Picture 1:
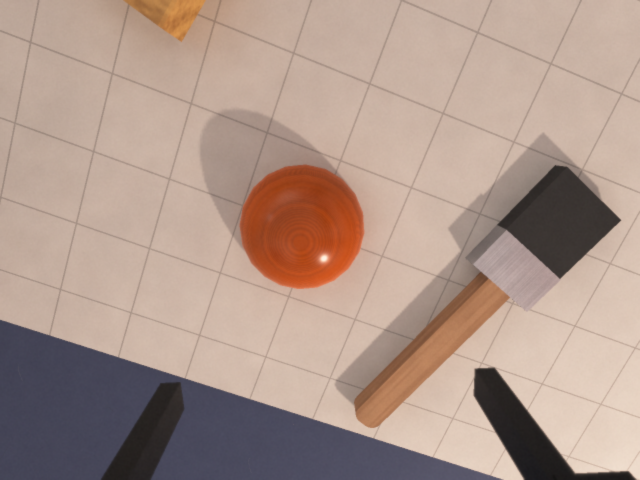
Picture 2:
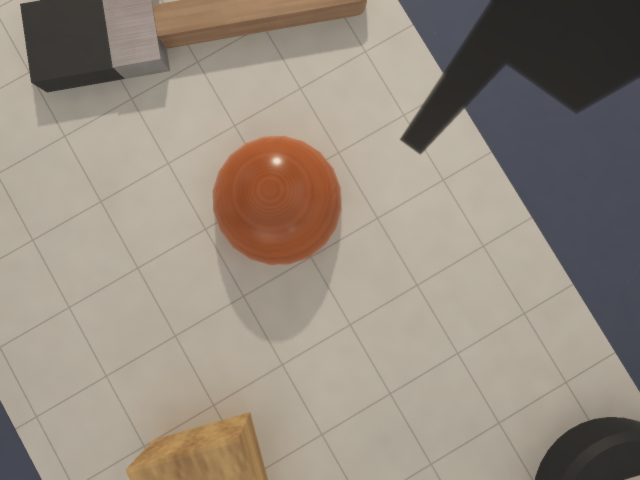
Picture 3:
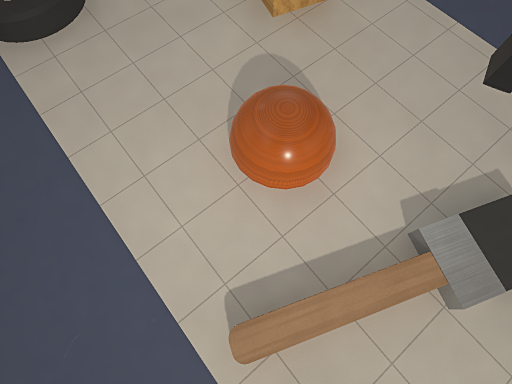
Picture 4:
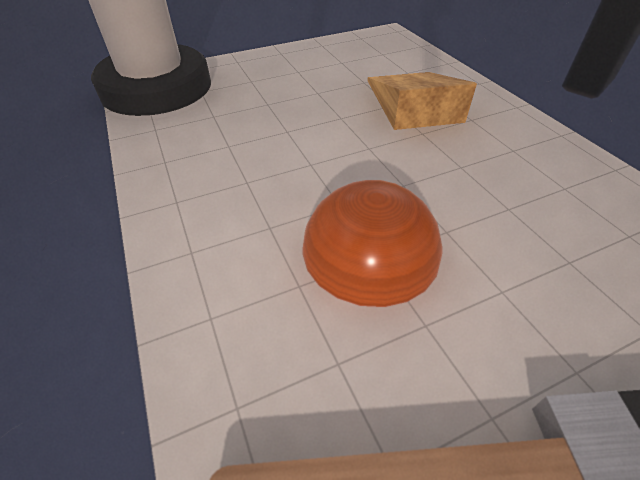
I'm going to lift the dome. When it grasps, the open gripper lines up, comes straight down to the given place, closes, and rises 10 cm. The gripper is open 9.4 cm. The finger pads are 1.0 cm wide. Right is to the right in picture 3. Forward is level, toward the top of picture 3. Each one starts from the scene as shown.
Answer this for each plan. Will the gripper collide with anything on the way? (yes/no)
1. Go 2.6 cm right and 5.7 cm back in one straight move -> no
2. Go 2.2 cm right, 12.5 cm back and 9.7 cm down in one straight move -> no
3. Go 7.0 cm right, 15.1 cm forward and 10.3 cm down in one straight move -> yes
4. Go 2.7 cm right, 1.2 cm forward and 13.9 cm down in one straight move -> yes
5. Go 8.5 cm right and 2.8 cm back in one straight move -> no
